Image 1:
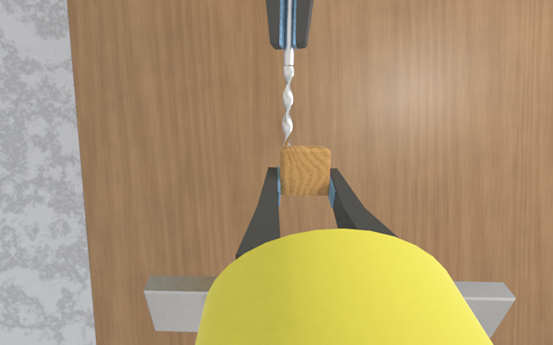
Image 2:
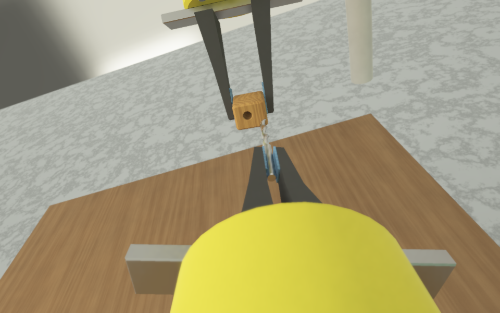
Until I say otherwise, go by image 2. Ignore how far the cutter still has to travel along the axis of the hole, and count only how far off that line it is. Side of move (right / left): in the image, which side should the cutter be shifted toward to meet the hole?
Left
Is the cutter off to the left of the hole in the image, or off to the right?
It's off to the right.
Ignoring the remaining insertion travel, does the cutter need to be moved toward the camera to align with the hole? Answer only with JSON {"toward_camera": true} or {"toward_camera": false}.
{"toward_camera": true}
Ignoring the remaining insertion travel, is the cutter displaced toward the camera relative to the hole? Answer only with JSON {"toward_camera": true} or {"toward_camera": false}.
{"toward_camera": false}
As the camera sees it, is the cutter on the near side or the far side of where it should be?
the far side
